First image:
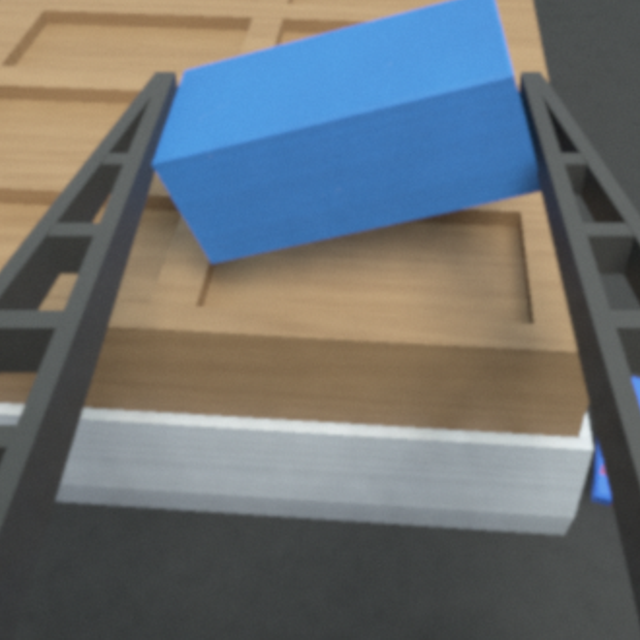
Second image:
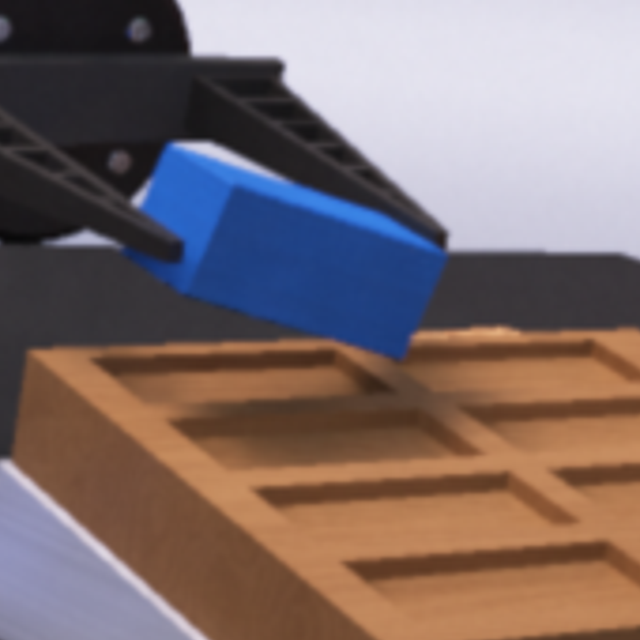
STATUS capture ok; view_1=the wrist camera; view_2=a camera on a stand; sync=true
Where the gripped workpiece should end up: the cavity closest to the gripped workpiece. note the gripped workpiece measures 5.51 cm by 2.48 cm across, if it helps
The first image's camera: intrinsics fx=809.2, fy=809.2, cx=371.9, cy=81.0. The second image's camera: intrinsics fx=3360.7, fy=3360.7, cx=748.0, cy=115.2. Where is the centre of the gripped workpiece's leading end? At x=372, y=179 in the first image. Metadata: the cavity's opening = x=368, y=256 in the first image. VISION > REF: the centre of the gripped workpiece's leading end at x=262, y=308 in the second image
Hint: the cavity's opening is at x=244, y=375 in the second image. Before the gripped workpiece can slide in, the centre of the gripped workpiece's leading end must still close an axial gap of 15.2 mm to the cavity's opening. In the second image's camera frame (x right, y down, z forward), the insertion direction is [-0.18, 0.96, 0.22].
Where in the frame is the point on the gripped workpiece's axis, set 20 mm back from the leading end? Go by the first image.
x=335, y=88

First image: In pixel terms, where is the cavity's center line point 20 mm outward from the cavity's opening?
x=368, y=172

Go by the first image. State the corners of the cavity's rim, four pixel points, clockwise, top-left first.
x=228, y=198, x=520, y=211, x=534, y=324, x=195, y=306

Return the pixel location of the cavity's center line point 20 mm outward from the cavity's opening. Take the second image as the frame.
x=260, y=279

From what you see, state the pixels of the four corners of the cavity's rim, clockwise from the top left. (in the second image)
x=86, y=357, x=336, y=348, x=399, y=393, x=144, y=404

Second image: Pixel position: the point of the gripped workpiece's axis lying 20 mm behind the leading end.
x=303, y=215

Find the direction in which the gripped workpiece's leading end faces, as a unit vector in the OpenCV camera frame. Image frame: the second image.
[-0.40, 0.91, 0.03]

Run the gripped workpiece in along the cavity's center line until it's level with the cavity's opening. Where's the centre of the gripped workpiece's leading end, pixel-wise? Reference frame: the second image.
x=250, y=381

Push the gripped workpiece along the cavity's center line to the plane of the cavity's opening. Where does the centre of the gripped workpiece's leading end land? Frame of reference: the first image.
x=372, y=241

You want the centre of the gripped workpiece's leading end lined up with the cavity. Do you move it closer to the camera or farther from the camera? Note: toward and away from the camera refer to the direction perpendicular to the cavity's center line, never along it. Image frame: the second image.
Farther

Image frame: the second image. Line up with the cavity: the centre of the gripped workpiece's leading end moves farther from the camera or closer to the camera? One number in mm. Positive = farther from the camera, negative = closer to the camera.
3.3

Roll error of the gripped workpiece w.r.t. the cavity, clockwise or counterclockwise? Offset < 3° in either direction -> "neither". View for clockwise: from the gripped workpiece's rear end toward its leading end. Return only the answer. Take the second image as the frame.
Counterclockwise

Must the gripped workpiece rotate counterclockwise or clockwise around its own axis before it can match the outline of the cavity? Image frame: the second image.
Clockwise

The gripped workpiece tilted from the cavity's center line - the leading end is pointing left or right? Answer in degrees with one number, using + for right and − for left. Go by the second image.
-14.3

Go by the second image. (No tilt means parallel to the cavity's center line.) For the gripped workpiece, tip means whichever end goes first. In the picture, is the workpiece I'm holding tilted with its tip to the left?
Yes

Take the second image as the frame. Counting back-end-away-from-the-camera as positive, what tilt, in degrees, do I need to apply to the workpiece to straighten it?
-9.3 degrees

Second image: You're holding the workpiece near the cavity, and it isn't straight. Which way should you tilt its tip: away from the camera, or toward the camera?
away

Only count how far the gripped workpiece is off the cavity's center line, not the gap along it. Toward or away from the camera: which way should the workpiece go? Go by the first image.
Toward the camera

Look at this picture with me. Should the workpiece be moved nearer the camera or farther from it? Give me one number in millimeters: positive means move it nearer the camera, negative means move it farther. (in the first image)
+3.5 mm
